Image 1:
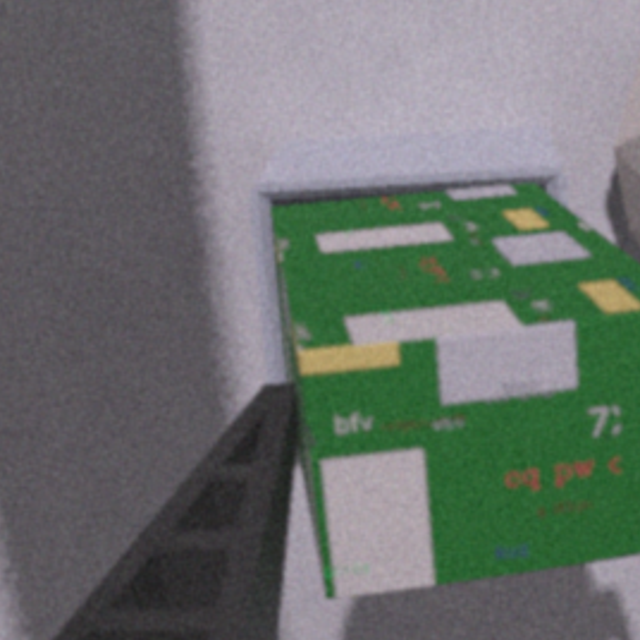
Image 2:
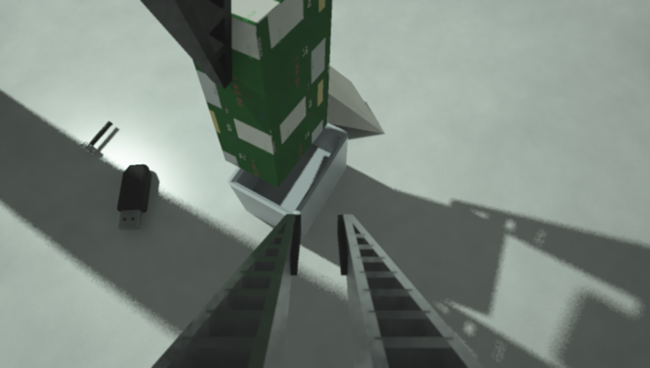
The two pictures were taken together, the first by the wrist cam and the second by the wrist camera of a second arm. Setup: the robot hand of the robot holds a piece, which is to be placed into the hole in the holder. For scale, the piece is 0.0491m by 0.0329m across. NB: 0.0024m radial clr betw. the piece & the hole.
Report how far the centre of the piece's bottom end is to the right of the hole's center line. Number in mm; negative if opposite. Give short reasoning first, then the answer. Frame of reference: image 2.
Leading end at [278, 142], hole at [289, 157]
Gap along the axis ≈ 13.2 mm
Pushed straight in, it lands at [281, 153]
Its miss has a component of 6.8 px left
Scale that way ≈ 1.76 px/mm
Offset = 6.8 / 1.76 = 3.9 mm
Final answer: -3.9

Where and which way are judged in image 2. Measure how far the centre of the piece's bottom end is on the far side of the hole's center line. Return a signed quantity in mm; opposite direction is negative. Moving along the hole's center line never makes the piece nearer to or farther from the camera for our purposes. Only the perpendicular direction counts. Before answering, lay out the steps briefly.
Image 2: leading end at [278, 142], hole at [289, 157]
Image 1: leading end at [409, 281], hole at [414, 288]
Let g be the gap along the axis, d the offset away from image 2's camera, and s the offset to the right in image 2
s ≈ -3.9 mm
In image 2 it looks 9.5 mm out along the axis: 0.48 g + 0.88 d + 0.02 s = 9.5
In image 1 it looks -1.1 mm out along the axis: 0.3 g - 0.77 d + 0.56 s = -1.1
Solving: g = 13.1 mm, d = 3.7 mm
Final answer: 3.7

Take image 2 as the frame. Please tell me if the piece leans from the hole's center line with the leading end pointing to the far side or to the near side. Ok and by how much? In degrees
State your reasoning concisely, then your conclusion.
If it were straight, the piece would be seen about 31° from end-on
It's seen about 40° from end-on
Its rear end leans 40 - 31 = 9° to the far side, so its leading end points to the near side
Final answer: Near side, 9 degrees

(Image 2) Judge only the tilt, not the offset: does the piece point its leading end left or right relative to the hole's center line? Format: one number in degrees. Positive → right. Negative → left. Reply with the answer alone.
-5
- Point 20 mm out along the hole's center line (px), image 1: [410, 321]
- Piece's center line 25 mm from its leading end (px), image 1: [430, 318]
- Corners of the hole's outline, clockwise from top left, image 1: [268, 201], [547, 186], [555, 370], [286, 384]
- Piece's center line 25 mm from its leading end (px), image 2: [274, 108]
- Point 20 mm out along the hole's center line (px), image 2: [285, 139]
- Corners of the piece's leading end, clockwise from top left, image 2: [278, 102], [327, 124], [278, 187], [225, 160]
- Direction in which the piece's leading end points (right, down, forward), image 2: [-0.02, 0.55, 0.83]
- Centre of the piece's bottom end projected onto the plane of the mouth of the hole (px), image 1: [411, 261]
